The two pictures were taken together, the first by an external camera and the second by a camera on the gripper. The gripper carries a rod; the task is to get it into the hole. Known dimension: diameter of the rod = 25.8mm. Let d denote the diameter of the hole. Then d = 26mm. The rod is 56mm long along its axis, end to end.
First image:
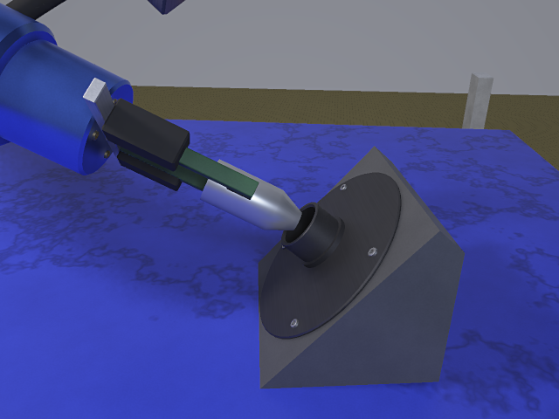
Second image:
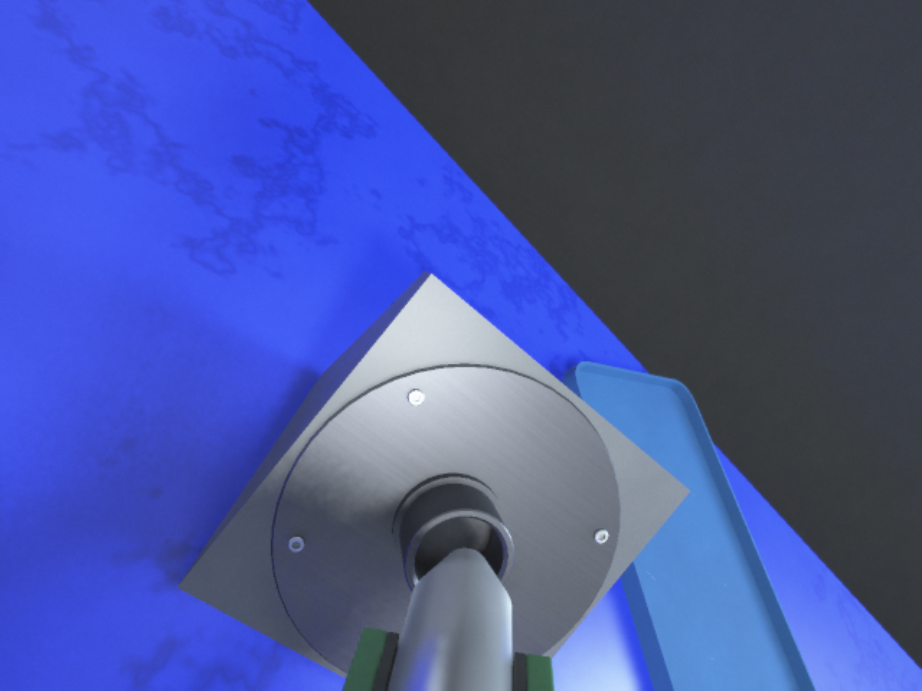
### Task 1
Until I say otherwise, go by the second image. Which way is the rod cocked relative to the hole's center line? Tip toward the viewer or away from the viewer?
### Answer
Toward

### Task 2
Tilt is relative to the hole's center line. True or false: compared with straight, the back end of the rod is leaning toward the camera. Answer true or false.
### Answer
false

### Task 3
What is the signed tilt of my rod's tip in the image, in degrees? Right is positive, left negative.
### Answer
18°

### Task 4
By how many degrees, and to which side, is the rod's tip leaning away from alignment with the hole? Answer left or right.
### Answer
18 degrees, right
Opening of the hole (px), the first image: x=298, y=223
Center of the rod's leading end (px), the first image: x=297, y=221
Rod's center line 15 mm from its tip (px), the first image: x=274, y=210
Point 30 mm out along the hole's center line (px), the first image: x=260, y=193
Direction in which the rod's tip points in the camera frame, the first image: [0.90, 0.43, 0.09]
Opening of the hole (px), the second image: x=460, y=561
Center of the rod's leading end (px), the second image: x=466, y=565
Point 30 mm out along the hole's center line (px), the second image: x=486, y=638
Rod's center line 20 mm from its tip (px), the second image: x=459, y=622
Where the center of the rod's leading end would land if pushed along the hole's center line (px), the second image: x=464, y=561
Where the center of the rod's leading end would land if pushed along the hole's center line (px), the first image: x=299, y=223

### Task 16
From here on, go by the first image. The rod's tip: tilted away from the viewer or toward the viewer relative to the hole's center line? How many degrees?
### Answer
13° toward

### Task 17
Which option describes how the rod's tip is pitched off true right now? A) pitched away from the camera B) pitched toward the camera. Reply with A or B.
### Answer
B
